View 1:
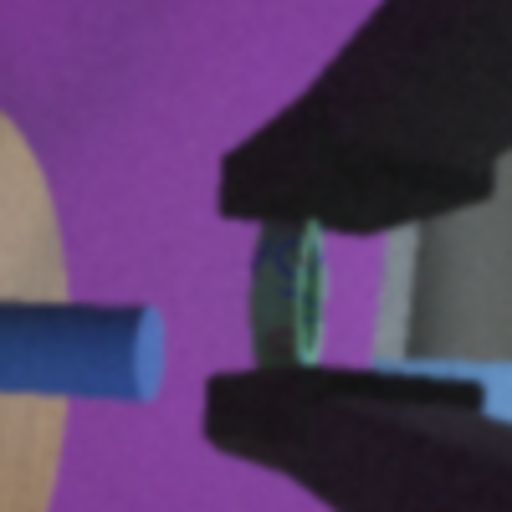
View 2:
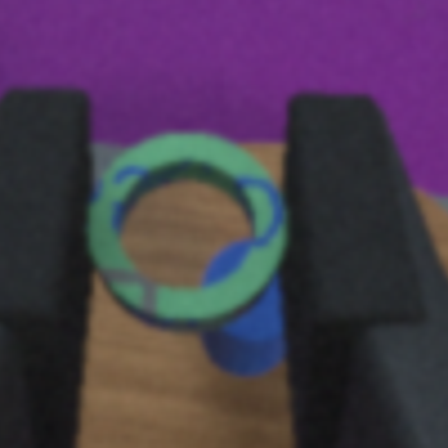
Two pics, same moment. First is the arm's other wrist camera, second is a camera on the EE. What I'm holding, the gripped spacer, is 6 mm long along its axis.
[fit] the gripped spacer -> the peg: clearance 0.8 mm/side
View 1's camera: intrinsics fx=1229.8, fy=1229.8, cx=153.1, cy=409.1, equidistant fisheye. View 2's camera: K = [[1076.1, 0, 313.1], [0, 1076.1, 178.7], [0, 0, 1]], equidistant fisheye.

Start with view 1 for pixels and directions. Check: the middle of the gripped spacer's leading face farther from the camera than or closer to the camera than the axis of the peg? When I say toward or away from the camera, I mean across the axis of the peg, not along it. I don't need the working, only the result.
farther
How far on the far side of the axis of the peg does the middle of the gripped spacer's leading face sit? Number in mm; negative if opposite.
+1.7
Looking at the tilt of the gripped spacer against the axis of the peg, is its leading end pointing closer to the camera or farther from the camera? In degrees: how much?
closer, 0.5 deg
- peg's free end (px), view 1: (150, 354)
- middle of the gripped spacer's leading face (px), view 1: (265, 296)
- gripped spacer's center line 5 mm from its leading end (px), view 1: (301, 298)
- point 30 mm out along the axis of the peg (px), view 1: (366, 366)
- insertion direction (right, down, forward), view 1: [-0.96, -0.06, 0.29]
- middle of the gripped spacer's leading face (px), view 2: (186, 242)
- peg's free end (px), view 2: (254, 288)
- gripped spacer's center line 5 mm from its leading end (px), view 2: (186, 227)
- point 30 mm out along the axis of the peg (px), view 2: (273, 206)
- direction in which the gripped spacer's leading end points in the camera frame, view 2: [-0.11, 0.38, 0.92]
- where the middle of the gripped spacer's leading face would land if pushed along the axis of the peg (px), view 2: (186, 281)
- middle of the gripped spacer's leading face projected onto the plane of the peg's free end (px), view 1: (156, 292)
